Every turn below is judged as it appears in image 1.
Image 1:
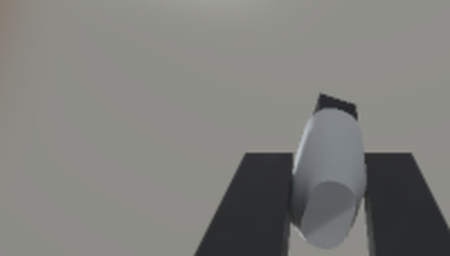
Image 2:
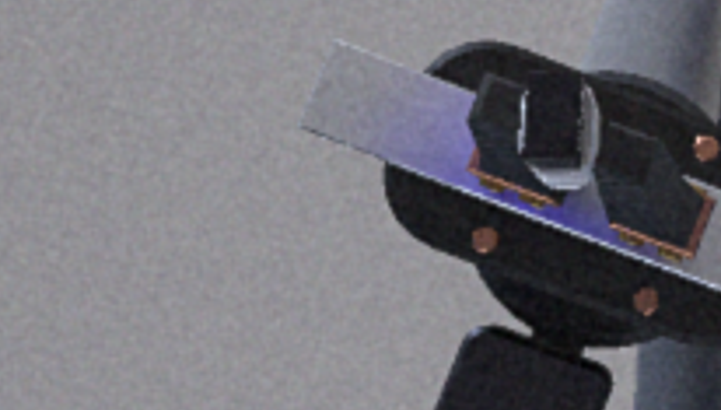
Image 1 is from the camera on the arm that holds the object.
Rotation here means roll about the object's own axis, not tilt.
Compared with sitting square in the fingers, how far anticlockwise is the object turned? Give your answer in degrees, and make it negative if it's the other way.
-18
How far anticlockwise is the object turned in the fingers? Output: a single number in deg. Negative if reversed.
-18
